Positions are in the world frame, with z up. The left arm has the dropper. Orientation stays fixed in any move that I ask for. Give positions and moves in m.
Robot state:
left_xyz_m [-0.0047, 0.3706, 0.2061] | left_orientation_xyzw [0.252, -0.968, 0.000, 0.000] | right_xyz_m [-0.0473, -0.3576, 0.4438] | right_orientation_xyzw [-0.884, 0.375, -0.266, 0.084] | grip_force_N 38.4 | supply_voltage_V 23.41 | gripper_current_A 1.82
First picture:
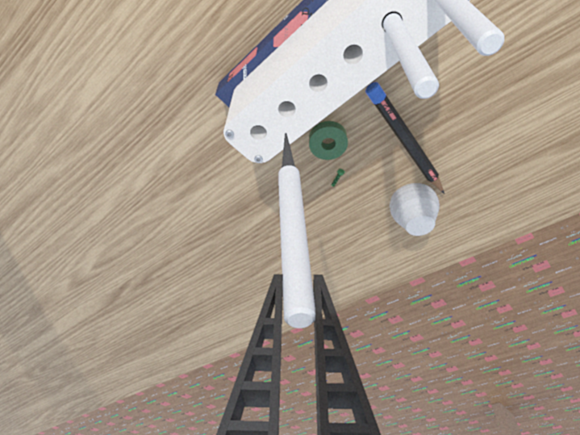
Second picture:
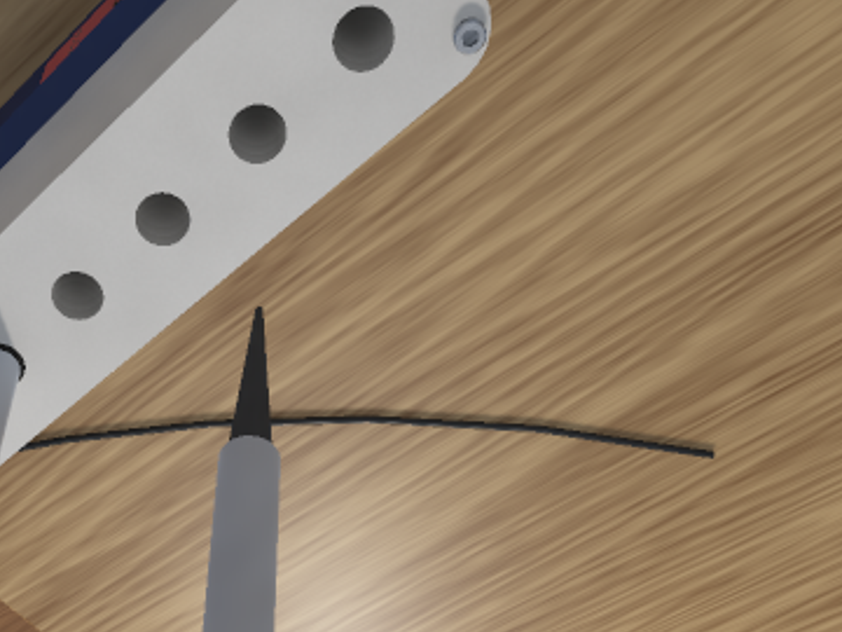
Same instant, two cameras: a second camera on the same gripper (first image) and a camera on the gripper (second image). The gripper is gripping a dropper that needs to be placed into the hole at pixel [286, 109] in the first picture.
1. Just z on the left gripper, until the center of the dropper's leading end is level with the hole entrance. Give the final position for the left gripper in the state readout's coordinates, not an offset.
[-0.0047, 0.3706, 0.1612]
